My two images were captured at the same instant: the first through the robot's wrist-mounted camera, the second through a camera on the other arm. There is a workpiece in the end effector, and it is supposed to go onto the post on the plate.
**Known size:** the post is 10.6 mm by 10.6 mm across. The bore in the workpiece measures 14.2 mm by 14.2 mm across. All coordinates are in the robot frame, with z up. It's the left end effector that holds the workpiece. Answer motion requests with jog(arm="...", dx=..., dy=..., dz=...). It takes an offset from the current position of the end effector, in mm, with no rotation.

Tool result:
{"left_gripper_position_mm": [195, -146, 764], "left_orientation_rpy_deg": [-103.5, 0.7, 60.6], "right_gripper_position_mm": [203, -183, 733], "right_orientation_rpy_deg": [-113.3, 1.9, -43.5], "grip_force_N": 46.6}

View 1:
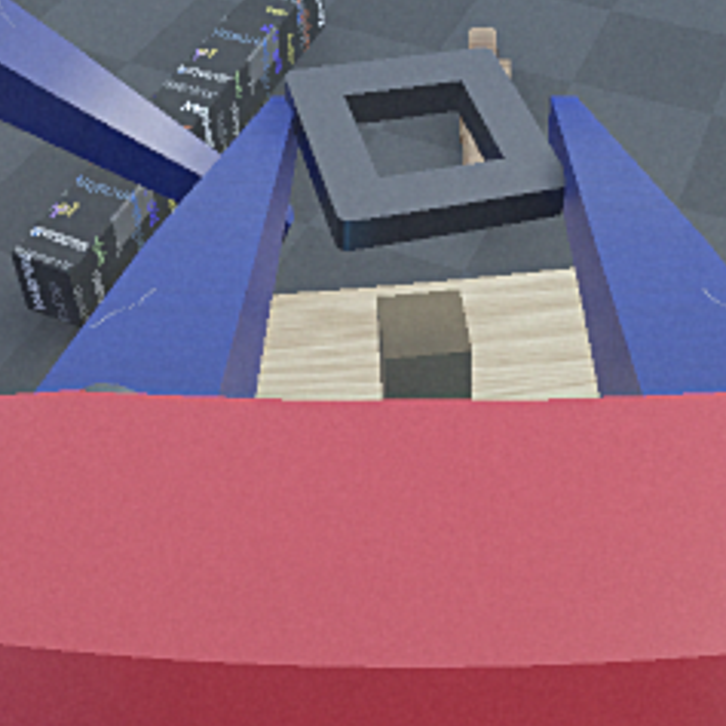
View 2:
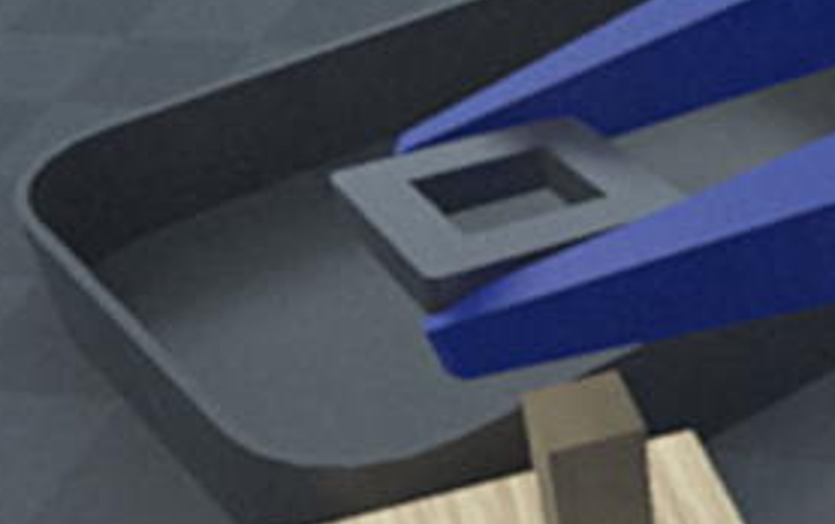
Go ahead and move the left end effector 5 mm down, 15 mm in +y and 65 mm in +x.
jog(arm="left", dx=65, dy=15, dz=-5)
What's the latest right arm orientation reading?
[-113.3, 1.9, -43.5]
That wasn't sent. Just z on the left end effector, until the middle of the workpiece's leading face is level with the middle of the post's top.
jog(arm="left", dx=0, dy=0, dz=-23)
